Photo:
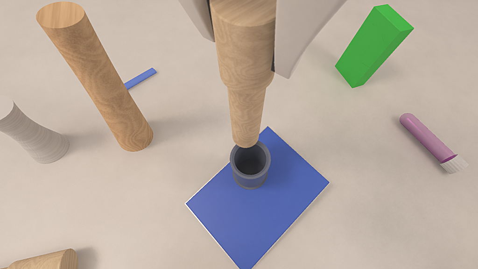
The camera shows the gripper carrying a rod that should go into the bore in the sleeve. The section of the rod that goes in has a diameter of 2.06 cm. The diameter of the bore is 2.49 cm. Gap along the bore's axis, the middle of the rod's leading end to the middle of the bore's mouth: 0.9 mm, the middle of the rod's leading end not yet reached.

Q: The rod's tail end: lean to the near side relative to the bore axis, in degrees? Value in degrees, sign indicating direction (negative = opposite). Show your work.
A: Leading end at (245, 136)
50 mm back along its center line: (246, 101)
If it were straight, that would be at (243, 108)
The difference has a component of 7.0 px to the far side
At about 1.54 px/mm, that's 7.0 / 1.54 = 4.5 mm
Its tail end leans asin(4.5 / 50) = 5° that way, so its leading end points to the near side
So: -5
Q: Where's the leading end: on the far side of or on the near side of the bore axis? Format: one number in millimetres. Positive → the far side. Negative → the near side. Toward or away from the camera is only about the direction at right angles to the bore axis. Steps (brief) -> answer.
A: Leading end at (245, 136), bore at (250, 158)
Gap along the axis ≈ 0.9 mm
Pushed straight in, it lands at (245, 137)
Its miss has a component of 21.5 px to the far side
Scale that way ≈ 1.23 px/mm
Offset = 21.5 / 1.23 = 17.5 mm
So: 17.5
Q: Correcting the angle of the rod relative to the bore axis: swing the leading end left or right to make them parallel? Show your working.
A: Leading end at (245, 136)
50 mm back along its center line: (246, 101)
If it were straight, that would be at (243, 108)
The difference has a component of 2.6 px right
At about 1.71 px/mm, that's 2.6 / 1.71 = 1.5 mm
Its tail end leans asin(1.5 / 50) = 2° that way, so its leading end points left
So: Right
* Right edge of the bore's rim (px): (266, 157)
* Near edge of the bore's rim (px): (250, 174)
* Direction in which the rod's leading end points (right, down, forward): [0.02, 0.42, 0.91]
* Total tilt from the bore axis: 5°
